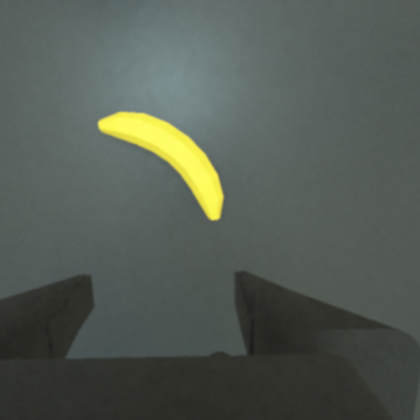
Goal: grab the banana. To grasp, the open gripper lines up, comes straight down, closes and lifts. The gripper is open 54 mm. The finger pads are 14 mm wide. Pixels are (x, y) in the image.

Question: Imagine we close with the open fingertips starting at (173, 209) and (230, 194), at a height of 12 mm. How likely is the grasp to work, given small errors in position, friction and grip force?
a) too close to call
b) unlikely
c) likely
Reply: a
